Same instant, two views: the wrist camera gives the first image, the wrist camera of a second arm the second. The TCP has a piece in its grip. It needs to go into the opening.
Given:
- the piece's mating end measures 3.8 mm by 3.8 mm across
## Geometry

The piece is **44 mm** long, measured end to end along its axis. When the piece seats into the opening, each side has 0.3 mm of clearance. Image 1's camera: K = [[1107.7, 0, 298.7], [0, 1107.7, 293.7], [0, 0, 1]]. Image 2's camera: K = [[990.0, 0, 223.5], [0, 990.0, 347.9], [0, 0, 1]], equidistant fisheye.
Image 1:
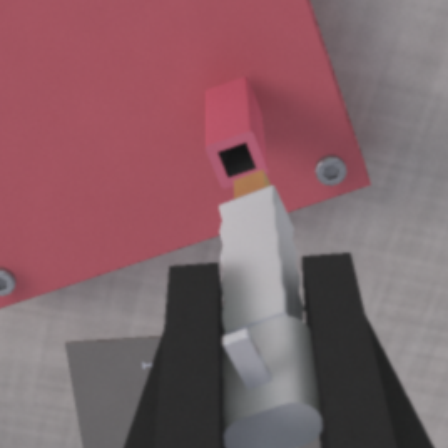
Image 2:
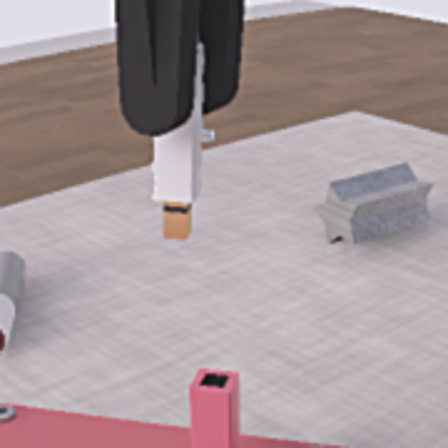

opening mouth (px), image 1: (237, 160)
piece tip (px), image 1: (254, 187)
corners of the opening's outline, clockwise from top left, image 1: (217, 152), (246, 142), (256, 168), (228, 178)
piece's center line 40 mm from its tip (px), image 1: (270, 403)
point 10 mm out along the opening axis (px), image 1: (239, 192)
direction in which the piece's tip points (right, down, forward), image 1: [-0.07, -0.57, 0.82]
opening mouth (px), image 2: (214, 380)
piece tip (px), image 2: (177, 235)
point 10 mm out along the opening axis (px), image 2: (213, 327)
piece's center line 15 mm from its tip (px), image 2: (178, 147)
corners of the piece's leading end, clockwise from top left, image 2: (169, 229), (191, 231), (186, 240), (163, 238)
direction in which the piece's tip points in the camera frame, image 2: [-0.02, 0.87, 0.50]
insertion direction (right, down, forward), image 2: [0.01, 0.88, 0.48]
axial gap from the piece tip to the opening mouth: 24.2 mm
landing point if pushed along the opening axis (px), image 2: (182, 364)
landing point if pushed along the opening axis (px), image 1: (247, 109)

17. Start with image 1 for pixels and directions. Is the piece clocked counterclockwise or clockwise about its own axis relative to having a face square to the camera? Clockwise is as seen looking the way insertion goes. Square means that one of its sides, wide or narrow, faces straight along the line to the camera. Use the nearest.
counterclockwise

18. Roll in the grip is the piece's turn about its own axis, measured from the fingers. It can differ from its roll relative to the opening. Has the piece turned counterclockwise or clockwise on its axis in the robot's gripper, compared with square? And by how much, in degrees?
counterclockwise, 19°

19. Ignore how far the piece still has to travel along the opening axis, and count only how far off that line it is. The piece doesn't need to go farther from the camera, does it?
Yes, it does.

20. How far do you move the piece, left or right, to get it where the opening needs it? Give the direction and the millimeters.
2.0 mm left

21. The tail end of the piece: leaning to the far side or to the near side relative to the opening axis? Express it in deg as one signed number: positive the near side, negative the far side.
-3

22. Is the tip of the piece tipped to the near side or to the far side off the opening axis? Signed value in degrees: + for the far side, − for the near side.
-3

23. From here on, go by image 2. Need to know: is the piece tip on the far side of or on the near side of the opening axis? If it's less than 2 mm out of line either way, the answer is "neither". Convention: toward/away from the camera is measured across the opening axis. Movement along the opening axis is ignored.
far side

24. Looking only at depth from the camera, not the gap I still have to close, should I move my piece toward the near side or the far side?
Toward the near side.
